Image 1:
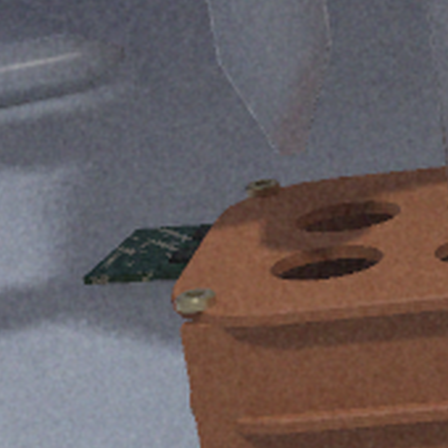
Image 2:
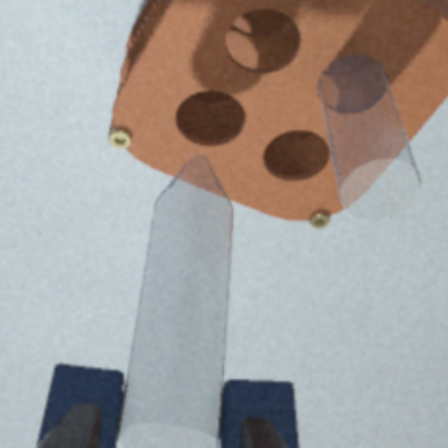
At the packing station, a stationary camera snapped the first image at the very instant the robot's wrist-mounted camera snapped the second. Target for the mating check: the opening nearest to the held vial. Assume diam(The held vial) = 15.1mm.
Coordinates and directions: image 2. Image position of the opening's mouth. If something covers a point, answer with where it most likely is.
[210, 119]

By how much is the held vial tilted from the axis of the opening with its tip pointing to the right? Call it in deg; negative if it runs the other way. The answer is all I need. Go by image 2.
2

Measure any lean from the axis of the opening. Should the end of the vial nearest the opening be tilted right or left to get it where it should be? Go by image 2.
left

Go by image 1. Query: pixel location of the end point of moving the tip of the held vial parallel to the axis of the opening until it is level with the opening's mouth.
[308, 263]

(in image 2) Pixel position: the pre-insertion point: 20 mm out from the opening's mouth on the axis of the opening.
[209, 180]

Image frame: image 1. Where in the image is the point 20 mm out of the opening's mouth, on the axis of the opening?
[305, 117]

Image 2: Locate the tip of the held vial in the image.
[198, 160]

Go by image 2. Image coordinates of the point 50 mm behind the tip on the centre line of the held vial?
[174, 384]

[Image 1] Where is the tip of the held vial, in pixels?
[291, 150]

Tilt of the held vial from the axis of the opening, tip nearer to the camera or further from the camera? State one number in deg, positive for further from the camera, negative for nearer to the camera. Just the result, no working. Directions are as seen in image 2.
-4

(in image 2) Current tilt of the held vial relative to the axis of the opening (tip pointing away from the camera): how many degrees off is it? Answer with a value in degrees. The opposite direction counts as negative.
-4

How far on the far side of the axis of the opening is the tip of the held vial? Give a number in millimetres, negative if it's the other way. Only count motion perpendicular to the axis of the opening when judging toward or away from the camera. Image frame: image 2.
-1.4

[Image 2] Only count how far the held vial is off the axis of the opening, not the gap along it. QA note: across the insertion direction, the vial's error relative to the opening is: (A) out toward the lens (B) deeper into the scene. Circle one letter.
A

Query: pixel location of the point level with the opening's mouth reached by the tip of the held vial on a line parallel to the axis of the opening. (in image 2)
[200, 114]

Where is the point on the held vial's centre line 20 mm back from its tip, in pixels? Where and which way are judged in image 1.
[266, 3]

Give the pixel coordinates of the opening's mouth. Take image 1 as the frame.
[326, 262]
